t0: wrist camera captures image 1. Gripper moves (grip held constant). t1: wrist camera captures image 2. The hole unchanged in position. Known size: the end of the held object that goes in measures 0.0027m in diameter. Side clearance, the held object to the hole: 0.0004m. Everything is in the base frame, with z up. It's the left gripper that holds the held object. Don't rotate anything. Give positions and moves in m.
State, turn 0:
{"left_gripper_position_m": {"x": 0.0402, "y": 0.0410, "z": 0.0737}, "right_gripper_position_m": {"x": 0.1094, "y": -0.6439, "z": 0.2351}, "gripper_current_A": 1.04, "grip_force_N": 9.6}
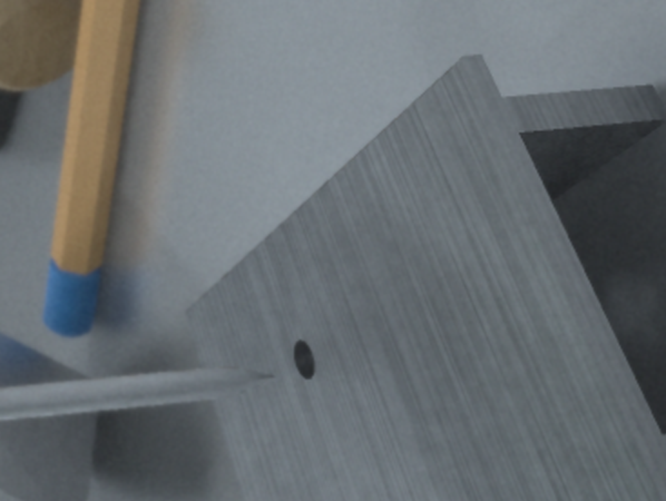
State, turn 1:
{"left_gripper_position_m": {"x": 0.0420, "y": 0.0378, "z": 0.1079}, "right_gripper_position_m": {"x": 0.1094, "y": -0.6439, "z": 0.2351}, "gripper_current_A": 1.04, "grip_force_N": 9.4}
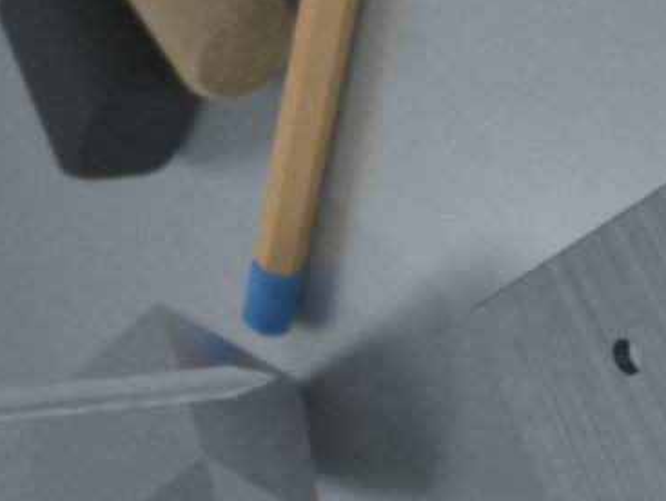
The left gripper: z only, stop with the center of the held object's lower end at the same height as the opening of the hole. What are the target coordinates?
{"x": 0.0420, "y": 0.0378, "z": 0.0718}
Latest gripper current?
1.04 A
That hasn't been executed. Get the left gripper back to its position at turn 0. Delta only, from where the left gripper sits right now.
{"x": -0.0018, "y": 0.0032, "z": -0.0342}
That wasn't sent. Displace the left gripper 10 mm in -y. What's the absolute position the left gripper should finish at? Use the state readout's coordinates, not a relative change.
{"x": 0.0420, "y": 0.0278, "z": 0.1079}
